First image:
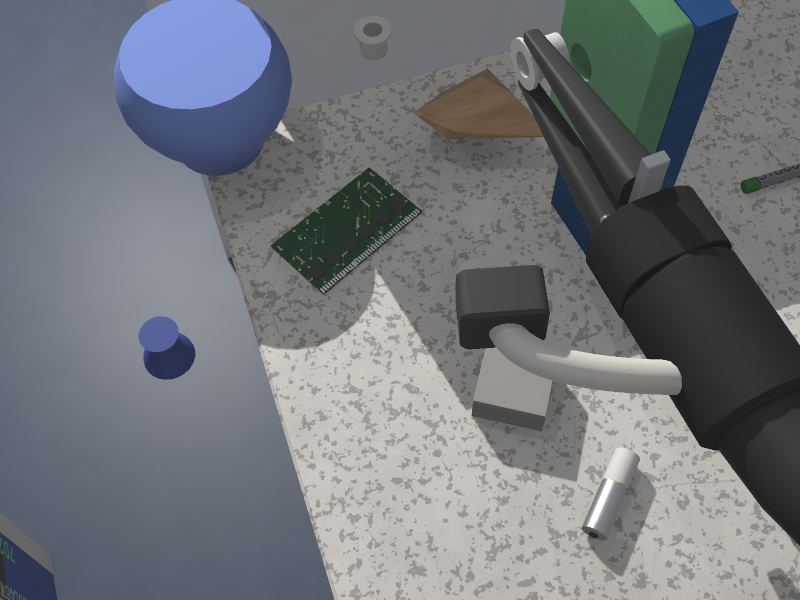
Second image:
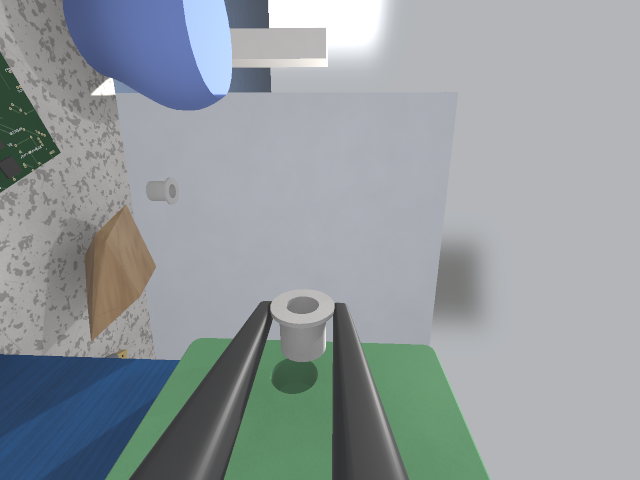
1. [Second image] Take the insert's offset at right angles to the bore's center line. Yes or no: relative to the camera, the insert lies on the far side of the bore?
Yes

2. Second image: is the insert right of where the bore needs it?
yes

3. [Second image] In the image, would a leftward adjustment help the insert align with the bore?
Yes

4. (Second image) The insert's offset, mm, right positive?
4.2 mm
